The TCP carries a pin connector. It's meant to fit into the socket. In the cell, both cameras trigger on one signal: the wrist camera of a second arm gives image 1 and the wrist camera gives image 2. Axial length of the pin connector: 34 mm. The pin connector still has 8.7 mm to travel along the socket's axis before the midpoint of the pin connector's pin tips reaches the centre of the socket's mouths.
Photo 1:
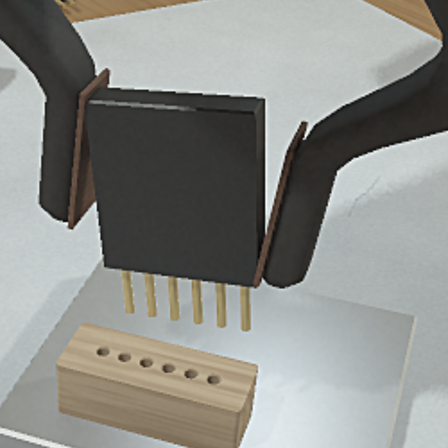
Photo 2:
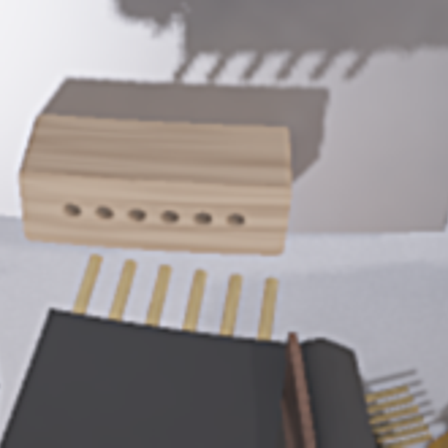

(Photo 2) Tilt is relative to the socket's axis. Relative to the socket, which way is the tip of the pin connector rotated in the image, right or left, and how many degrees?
Right, 6 degrees
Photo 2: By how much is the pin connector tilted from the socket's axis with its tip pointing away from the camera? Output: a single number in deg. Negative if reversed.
-2
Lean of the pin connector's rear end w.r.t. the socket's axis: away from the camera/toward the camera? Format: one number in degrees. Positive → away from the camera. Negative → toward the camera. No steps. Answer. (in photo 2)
2
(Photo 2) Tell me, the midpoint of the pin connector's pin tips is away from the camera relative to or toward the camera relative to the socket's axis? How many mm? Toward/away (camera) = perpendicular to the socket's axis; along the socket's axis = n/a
toward, 1.5 mm
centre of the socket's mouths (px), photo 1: (157, 364)
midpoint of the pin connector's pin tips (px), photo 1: (186, 319)
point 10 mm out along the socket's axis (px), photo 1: (159, 312)
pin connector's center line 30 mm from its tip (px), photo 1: (174, 129)
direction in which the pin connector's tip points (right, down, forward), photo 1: [0.10, 0.79, 0.61]
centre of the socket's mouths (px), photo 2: (153, 217)
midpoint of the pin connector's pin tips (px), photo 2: (183, 270)
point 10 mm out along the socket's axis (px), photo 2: (144, 286)
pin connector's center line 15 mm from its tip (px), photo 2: (154, 392)
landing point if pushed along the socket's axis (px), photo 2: (188, 210)
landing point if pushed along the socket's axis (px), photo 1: (183, 365)
